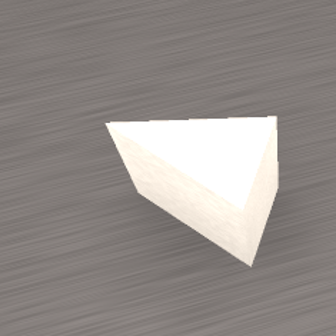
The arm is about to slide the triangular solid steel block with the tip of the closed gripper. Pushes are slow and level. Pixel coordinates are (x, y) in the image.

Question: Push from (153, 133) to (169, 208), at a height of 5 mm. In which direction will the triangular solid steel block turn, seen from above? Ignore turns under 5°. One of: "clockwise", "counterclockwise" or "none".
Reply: counterclockwise
